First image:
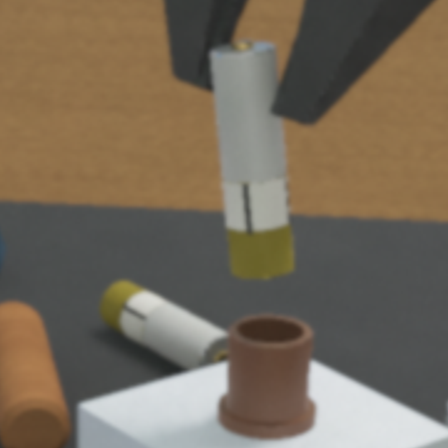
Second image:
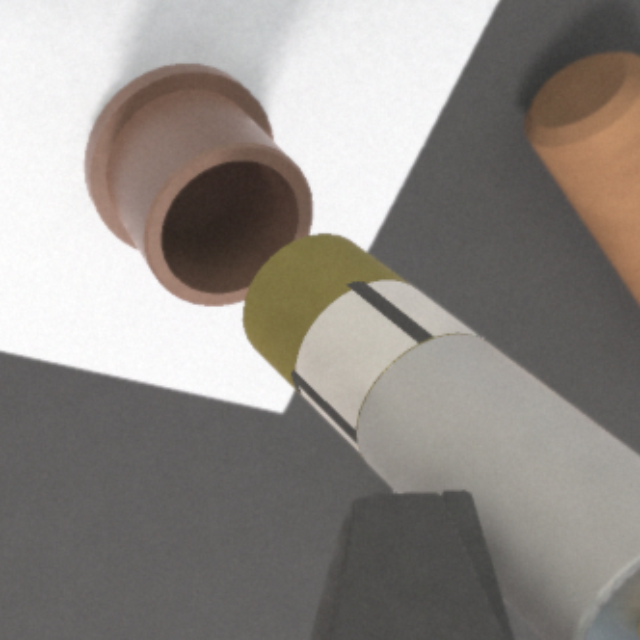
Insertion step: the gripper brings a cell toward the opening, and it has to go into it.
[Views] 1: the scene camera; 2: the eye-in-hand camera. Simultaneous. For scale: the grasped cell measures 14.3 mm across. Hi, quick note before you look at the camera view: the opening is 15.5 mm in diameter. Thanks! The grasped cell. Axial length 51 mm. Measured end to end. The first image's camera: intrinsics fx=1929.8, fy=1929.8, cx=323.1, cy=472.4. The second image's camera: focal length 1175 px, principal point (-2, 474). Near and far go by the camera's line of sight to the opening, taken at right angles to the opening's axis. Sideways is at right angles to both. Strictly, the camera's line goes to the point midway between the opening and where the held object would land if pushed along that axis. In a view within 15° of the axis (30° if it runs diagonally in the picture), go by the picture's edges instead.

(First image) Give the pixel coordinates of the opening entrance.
(270, 330)
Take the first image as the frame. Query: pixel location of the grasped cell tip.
(262, 271)
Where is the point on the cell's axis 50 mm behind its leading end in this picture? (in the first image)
(243, 47)
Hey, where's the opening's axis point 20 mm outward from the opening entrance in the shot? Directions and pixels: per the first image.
(274, 246)
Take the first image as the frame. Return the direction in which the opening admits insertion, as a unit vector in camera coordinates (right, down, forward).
[-0.05, 0.89, 0.44]
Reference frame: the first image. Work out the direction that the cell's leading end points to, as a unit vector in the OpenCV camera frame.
[0.07, 0.92, 0.38]
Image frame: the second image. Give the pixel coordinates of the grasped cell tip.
(304, 297)
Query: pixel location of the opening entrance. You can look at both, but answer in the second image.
(230, 229)
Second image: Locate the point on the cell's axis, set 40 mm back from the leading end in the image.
(568, 527)
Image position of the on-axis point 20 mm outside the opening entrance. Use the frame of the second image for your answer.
(295, 313)
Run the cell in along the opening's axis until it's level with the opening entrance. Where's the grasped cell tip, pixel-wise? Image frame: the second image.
(263, 246)
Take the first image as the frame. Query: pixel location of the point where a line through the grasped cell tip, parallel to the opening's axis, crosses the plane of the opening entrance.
(260, 323)
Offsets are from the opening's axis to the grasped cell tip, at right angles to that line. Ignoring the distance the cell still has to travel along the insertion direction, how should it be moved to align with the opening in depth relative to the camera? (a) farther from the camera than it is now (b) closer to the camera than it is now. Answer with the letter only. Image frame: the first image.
b
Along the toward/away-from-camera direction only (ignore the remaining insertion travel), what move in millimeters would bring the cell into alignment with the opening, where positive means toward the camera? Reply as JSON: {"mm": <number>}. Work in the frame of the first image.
{"mm": 4.0}
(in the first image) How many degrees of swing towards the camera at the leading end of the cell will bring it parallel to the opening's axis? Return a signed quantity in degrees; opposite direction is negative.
-4
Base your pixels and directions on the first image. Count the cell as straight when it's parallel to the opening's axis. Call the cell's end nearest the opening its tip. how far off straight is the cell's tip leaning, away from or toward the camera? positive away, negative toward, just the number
-4°
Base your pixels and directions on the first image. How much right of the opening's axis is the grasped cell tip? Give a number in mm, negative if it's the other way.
-2.3
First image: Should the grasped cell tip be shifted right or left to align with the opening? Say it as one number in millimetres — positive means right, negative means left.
2.3
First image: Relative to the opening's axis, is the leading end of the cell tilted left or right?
Right
